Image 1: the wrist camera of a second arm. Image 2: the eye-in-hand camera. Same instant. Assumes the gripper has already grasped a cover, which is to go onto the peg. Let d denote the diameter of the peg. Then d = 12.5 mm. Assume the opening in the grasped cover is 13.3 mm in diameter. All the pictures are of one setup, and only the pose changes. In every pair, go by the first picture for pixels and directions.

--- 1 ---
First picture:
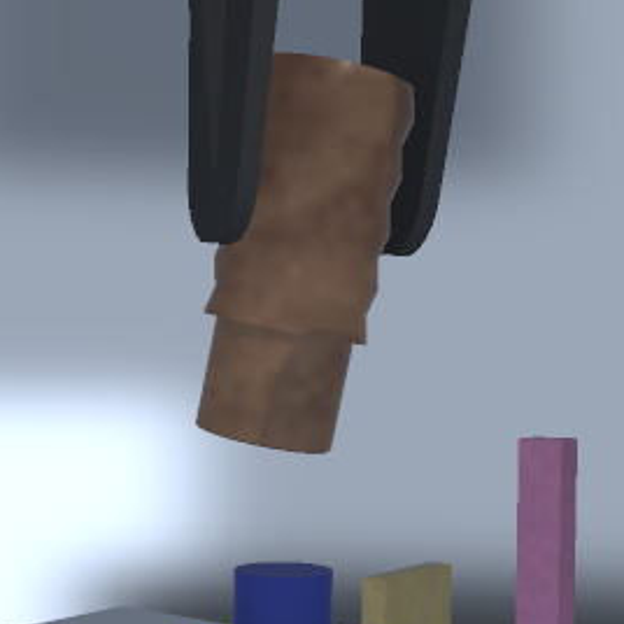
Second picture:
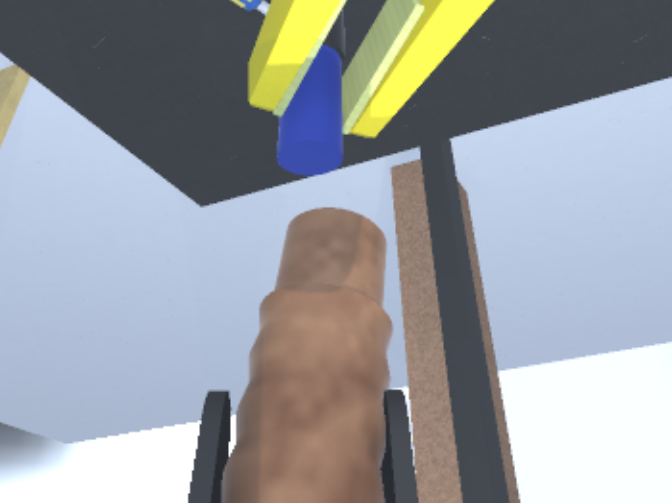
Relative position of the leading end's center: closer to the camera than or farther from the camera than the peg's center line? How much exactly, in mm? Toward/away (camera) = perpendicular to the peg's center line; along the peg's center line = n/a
Closer, 5.6 mm
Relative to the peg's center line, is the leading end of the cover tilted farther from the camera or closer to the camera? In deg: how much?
Farther, 5°
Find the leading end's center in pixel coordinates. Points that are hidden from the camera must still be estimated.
x=263, y=438
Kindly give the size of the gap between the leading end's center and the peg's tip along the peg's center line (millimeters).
16.9 mm

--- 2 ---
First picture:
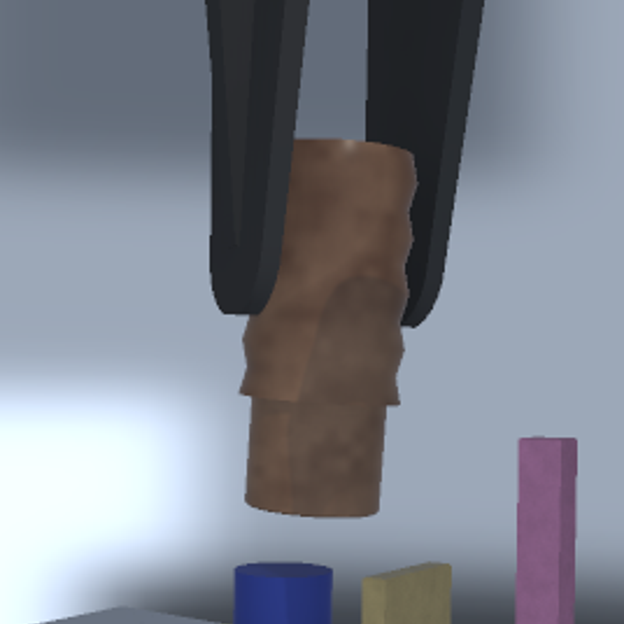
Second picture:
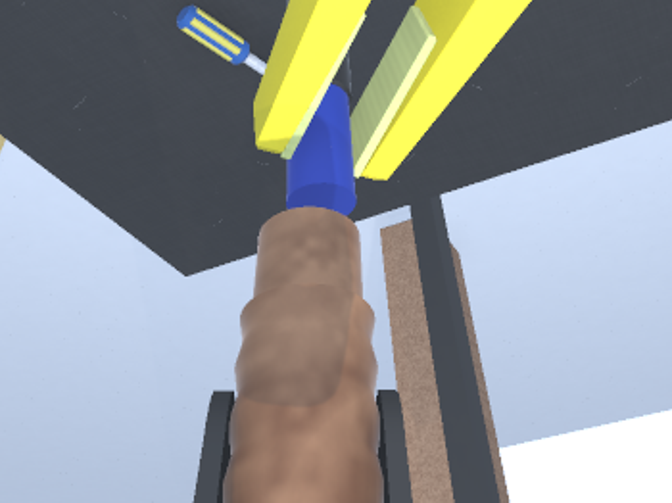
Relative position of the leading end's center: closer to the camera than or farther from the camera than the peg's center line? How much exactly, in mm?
Closer, 2.1 mm
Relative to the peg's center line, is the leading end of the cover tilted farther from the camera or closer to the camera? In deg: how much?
Farther, 3°
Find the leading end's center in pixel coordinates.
x=311, y=507
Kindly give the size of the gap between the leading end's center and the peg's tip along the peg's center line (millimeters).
8.2 mm

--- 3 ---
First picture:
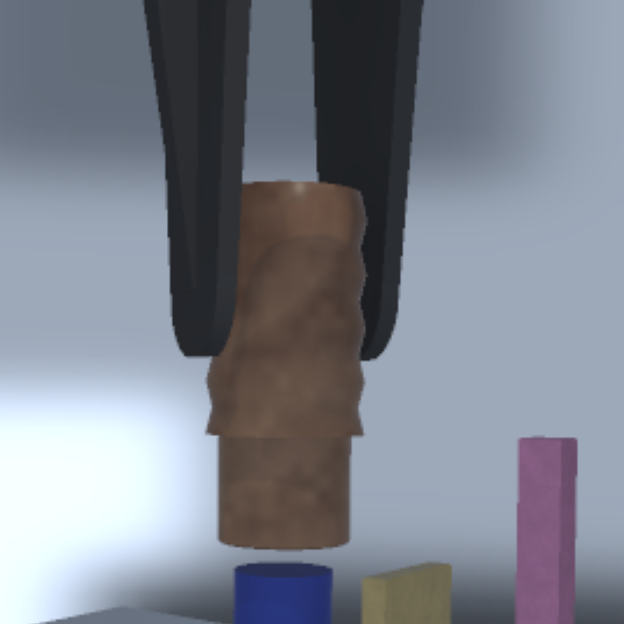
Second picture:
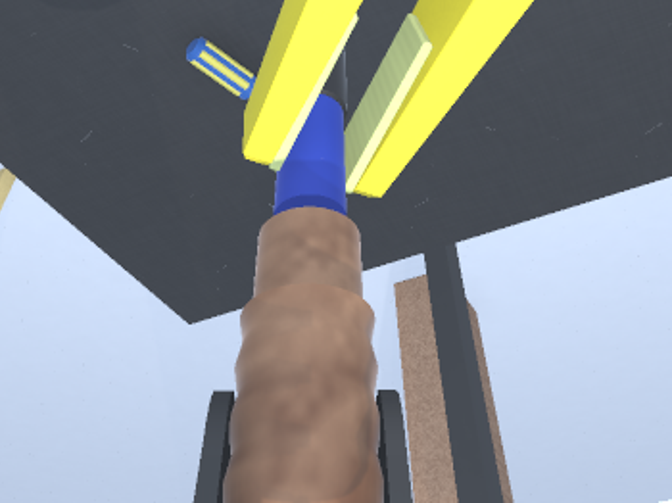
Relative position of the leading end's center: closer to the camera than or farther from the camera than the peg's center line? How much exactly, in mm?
0.0 mm
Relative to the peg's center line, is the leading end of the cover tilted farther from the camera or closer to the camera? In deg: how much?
0°
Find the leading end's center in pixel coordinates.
x=283, y=541
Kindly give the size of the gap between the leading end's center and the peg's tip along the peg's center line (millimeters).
3.6 mm

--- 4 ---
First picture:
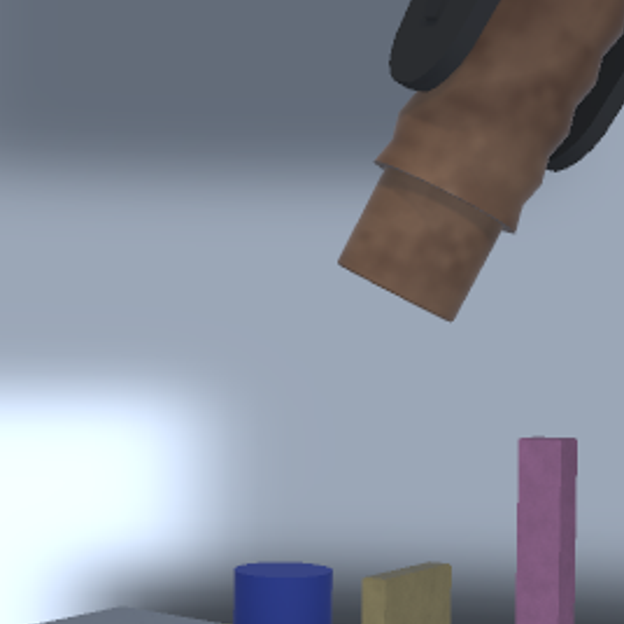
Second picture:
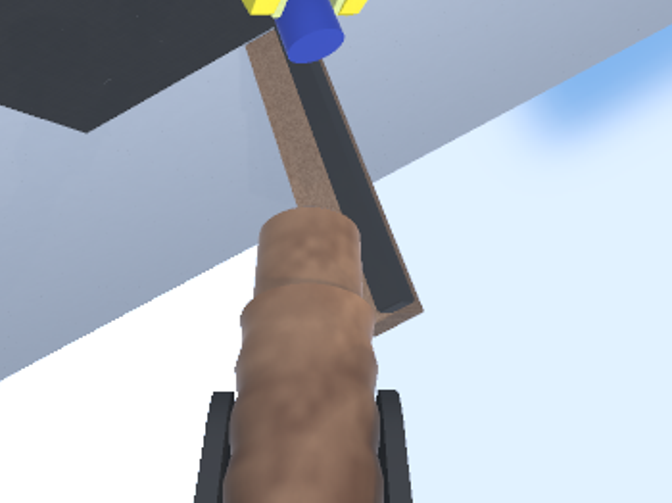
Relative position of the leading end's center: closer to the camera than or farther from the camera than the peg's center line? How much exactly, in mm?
Farther, 3.7 mm
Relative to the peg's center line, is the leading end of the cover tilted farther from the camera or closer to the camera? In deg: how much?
Farther, 7°
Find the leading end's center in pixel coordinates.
x=394, y=293
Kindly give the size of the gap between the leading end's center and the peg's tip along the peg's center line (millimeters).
35.3 mm

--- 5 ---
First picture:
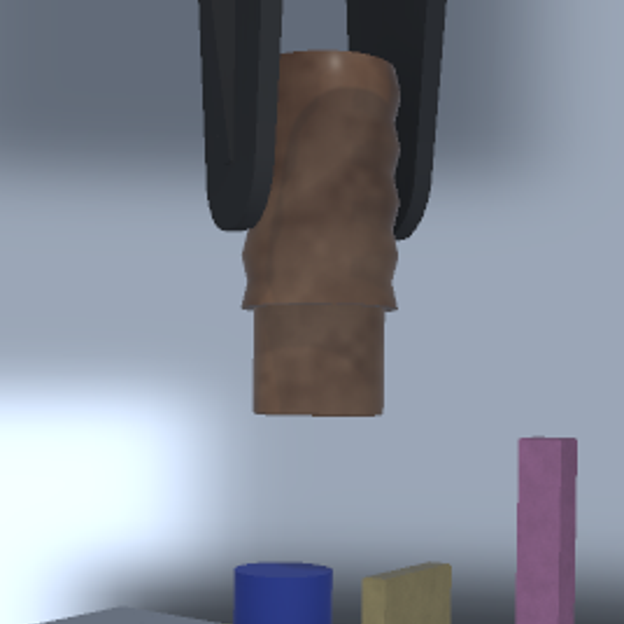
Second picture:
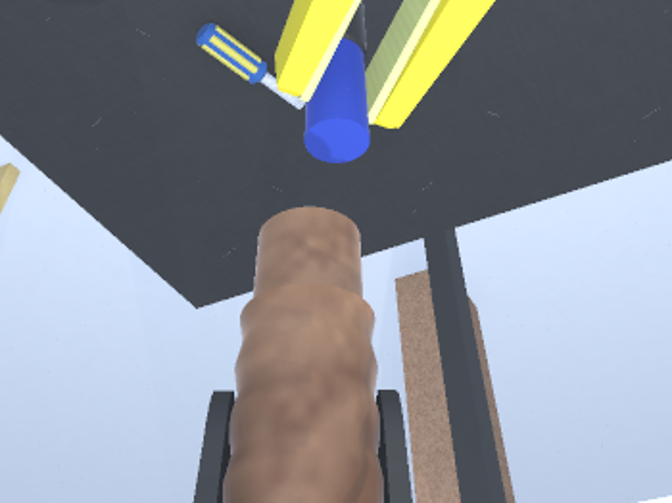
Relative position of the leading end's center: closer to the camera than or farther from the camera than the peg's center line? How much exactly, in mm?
Farther, 2.5 mm
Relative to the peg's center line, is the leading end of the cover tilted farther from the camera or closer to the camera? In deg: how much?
0°
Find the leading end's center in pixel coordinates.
x=318, y=414
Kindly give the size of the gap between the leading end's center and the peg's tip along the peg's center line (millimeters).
19.6 mm

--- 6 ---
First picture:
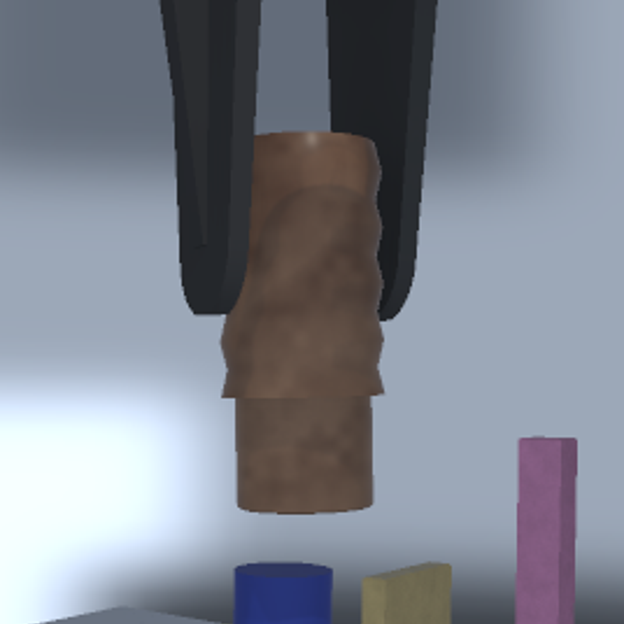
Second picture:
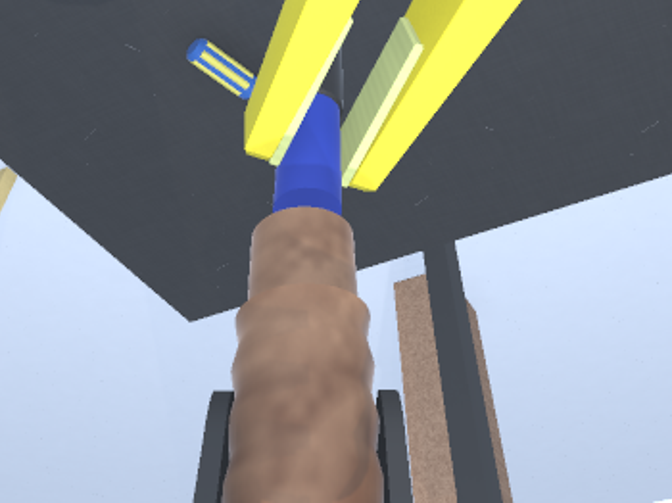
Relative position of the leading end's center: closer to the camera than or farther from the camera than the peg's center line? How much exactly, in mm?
Closer, 4.1 mm
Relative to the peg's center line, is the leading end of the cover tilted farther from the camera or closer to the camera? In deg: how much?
Farther, 1°
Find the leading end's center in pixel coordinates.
x=305, y=506
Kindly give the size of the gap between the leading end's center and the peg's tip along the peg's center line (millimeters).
8.5 mm
